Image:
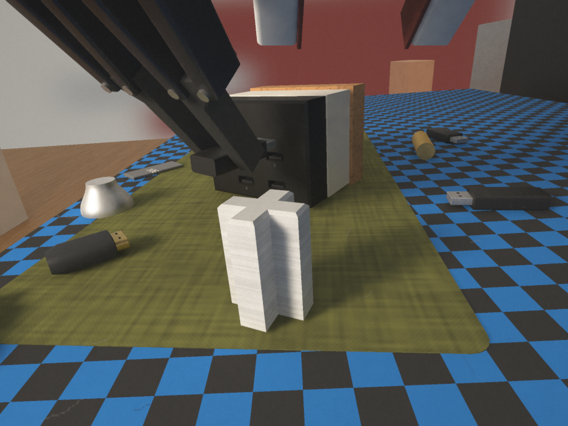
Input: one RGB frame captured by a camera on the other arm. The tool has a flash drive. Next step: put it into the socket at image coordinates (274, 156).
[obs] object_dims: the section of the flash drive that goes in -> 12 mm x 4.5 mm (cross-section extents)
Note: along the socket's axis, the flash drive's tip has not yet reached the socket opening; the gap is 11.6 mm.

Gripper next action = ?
Roll the flash drive 3.6 degrees counterclockwise, as seen from its back end. Shift the flash drive 9.4 mm down in the image and 8.4 mm away from the camera. Then push it straight in.
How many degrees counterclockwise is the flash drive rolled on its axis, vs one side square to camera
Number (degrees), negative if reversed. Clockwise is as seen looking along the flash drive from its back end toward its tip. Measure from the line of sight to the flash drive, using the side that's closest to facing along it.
-22.6
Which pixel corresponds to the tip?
(267, 142)
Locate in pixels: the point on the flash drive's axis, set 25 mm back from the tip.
(239, 152)
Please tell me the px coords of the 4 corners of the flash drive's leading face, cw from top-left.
(259, 137), (275, 139), (276, 147), (259, 144)
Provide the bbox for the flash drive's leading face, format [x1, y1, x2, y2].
[259, 137, 276, 147]
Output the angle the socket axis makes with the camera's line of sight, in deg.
38.7
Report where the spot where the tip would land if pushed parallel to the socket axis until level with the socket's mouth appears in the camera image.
(278, 138)
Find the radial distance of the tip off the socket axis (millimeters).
12.6
